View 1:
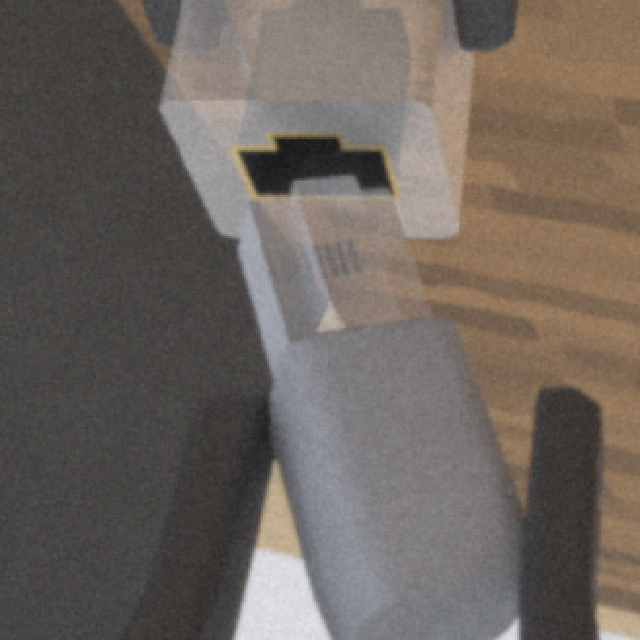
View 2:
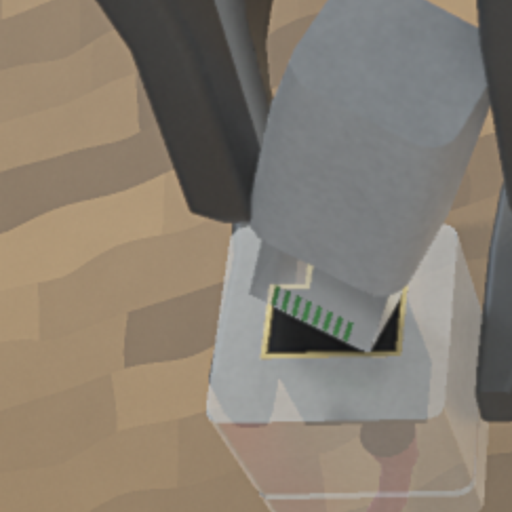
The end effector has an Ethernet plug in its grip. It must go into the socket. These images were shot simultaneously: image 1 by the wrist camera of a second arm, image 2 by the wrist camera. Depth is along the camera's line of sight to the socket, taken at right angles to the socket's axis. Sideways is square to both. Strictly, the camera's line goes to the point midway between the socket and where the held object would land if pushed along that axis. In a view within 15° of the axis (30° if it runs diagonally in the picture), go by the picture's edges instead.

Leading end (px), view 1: (313, 217)
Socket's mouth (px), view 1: (318, 173)
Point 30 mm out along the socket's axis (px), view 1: (268, 510)
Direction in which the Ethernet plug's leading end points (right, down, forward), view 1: [-0.36, -0.79, 0.50]
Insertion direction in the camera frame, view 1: [0.00, -0.85, 0.53]
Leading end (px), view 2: (325, 297)
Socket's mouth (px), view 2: (335, 320)
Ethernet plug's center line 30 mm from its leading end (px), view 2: (382, 111)
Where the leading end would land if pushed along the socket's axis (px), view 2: (336, 320)
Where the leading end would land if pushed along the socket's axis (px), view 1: (319, 173)
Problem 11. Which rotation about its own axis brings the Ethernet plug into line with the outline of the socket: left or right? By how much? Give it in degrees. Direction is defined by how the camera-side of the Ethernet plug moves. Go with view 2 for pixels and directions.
Right, 20°
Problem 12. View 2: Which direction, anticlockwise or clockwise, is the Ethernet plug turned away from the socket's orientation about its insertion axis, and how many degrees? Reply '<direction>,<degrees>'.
clockwise,20
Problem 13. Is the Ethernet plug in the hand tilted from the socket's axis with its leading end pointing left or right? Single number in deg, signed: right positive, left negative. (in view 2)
-19
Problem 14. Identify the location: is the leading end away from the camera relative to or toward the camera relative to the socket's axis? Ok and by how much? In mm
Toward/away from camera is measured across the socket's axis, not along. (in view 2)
Toward, 0.1 mm
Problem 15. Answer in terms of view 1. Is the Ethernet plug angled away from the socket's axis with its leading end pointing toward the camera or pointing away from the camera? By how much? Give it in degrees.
Away, 6°
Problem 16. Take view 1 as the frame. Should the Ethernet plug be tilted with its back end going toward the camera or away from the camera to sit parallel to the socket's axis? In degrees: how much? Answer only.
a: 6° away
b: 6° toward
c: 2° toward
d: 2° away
a
